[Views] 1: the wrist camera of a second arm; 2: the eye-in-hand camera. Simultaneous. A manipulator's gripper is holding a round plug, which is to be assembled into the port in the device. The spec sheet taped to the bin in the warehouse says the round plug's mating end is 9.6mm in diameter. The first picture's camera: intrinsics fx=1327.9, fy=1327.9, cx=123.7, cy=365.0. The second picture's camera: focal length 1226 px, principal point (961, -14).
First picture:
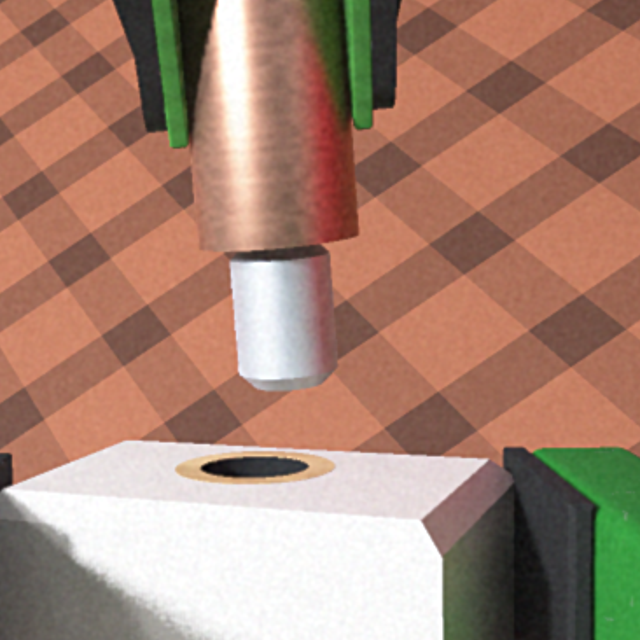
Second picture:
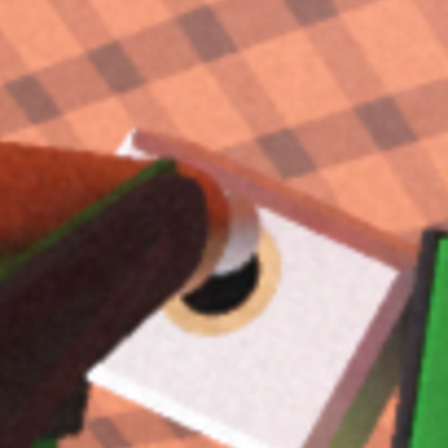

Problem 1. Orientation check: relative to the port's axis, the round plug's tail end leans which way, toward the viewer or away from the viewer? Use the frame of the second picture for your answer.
Away
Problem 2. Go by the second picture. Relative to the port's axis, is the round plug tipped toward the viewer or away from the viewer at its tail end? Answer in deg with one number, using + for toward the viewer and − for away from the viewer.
-3
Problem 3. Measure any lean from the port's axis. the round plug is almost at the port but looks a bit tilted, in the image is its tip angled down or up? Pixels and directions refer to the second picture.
its tip is angled up.
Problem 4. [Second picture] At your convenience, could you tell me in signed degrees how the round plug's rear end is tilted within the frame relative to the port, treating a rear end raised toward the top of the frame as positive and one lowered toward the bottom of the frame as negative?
-3°
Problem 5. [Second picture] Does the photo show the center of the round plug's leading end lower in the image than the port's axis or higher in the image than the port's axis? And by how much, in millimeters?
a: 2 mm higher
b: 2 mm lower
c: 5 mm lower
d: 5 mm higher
d
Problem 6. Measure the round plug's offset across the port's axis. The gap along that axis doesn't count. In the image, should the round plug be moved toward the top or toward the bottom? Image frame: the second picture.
Bottom
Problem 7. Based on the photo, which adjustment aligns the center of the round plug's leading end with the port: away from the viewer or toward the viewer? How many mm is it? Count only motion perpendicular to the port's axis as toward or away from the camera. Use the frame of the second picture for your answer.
Away, 3 mm
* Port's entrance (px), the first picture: (254, 467)
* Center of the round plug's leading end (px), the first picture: (289, 383)
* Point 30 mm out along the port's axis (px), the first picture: (244, 148)
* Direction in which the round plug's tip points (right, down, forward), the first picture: [0.10, 0.98, 0.16]
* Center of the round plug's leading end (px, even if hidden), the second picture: (228, 232)
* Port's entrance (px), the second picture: (218, 274)
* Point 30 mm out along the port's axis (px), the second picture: (76, 268)
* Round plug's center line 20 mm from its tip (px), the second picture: (127, 230)
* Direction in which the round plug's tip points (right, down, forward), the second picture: [-0.04, 0.21, 0.98]
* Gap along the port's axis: 7 mm
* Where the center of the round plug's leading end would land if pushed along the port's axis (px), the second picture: (255, 235)
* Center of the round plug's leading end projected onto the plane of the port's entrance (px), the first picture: (291, 455)
